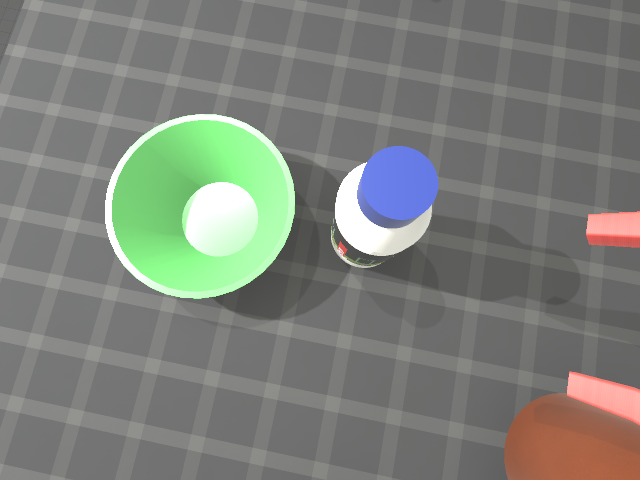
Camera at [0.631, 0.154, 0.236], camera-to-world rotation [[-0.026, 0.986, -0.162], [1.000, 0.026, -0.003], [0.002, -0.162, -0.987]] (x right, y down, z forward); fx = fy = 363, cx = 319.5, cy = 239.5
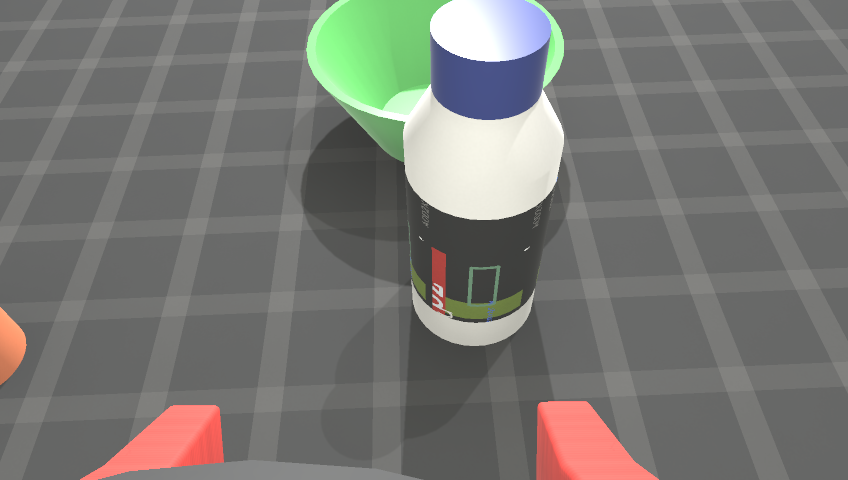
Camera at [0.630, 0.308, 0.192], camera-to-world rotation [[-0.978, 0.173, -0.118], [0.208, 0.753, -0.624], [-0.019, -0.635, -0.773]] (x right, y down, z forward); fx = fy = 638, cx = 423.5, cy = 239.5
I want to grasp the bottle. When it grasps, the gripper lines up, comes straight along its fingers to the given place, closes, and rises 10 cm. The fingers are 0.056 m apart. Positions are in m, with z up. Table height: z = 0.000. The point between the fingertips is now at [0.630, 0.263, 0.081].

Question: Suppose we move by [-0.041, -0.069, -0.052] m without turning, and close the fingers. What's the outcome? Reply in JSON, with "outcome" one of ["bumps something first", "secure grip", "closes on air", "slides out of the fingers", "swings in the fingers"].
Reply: {"outcome": "secure grip"}
